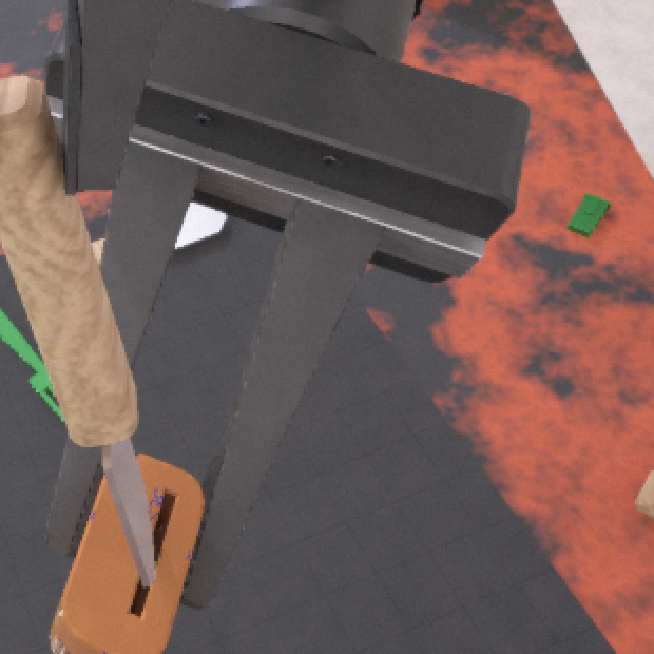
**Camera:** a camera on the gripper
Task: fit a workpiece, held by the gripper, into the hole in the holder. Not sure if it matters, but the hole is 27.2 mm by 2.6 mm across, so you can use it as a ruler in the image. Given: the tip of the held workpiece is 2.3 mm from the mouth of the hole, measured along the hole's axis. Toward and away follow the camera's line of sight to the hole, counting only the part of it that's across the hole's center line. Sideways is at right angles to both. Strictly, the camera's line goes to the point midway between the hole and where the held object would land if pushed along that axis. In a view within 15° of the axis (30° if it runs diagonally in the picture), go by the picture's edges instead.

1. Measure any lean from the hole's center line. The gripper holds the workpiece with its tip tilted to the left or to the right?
The tip is tilted to the right.

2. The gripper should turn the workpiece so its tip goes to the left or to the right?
So the tip goes to the left.

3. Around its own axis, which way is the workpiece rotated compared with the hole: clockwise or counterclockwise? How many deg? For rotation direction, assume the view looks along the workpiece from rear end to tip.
Counterclockwise, 20°

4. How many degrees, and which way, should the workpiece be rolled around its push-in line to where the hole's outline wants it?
20° clockwise.

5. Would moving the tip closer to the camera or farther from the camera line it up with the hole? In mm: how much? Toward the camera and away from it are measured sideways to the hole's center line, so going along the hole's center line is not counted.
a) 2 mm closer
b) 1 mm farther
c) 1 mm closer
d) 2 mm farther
d

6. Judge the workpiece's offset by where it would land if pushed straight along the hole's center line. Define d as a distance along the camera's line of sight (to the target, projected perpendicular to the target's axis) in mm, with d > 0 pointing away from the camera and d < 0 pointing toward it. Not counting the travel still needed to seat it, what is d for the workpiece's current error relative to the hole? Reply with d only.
-2

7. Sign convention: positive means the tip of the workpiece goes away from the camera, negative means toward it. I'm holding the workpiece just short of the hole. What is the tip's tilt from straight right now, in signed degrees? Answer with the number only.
-10

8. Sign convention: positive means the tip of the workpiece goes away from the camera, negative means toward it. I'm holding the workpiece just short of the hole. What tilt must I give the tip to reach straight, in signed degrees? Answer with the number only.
10

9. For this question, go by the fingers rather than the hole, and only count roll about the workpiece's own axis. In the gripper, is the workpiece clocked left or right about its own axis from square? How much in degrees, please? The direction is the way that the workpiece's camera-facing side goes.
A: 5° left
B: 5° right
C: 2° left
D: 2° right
A
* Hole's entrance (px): (154, 551)
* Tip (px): (152, 558)
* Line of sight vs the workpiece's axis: 40°
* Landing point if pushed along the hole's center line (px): (150, 561)
